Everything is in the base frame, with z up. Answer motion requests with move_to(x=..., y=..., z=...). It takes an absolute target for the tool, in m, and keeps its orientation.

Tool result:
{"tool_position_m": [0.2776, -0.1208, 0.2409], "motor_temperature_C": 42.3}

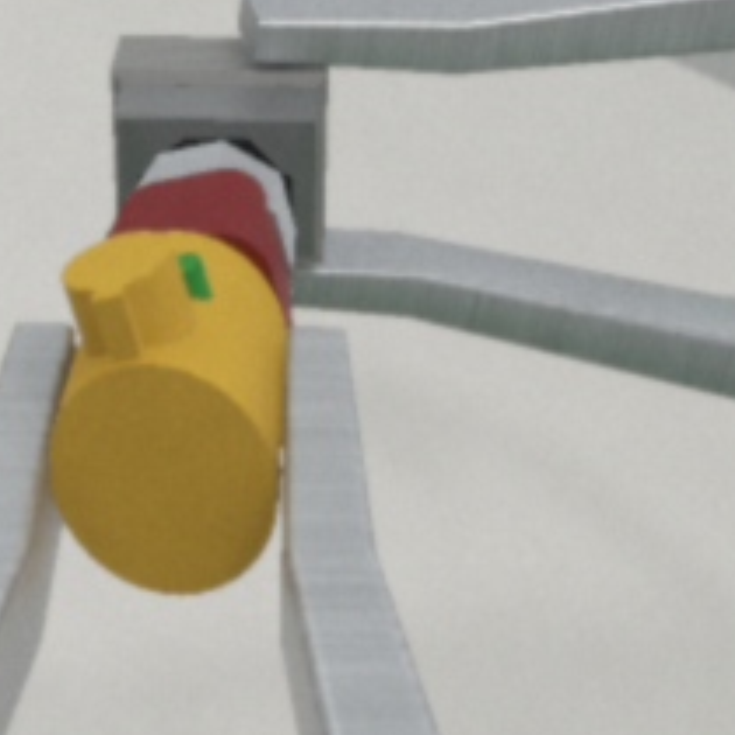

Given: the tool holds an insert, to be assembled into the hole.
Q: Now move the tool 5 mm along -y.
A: move_to(x=0.2776, y=-0.1258, z=0.2409)
